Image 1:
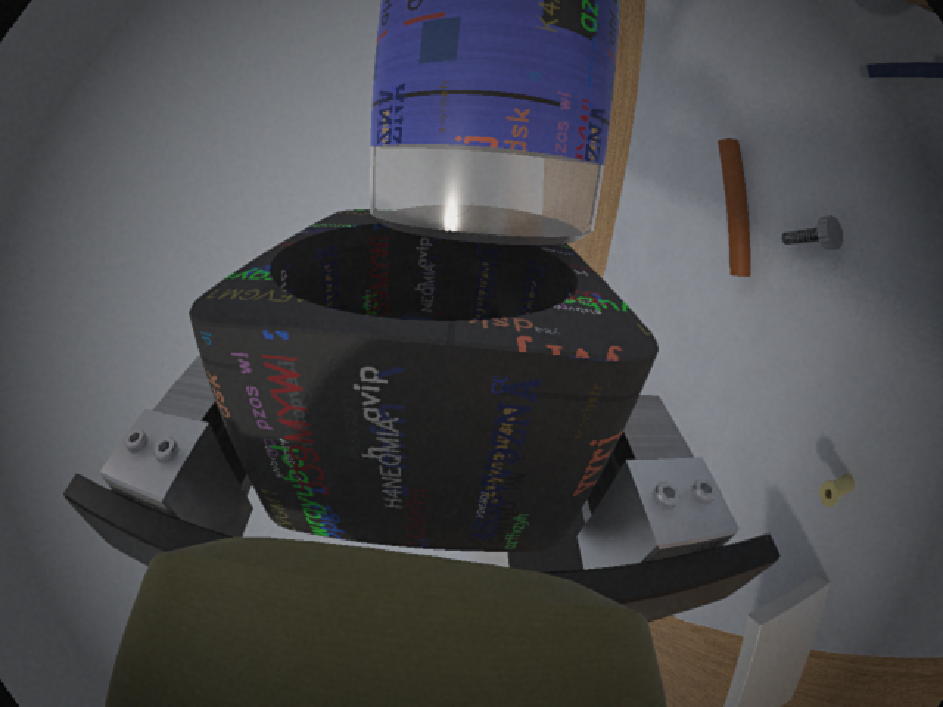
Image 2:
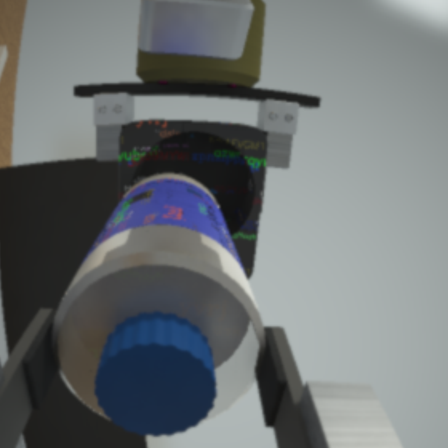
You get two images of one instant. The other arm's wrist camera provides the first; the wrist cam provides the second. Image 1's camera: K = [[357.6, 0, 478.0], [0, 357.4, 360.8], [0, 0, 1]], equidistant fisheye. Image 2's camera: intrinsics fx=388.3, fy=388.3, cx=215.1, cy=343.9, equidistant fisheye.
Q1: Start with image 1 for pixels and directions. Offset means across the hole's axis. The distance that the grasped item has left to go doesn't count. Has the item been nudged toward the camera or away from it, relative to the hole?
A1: Away from it
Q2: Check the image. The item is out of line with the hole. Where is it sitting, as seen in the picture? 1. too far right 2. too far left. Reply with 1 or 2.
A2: 1
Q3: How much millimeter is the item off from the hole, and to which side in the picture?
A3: 11.0 mm to the right
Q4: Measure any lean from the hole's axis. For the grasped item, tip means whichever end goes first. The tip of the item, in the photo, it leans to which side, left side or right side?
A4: right
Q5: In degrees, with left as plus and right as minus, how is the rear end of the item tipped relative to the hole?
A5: +3°
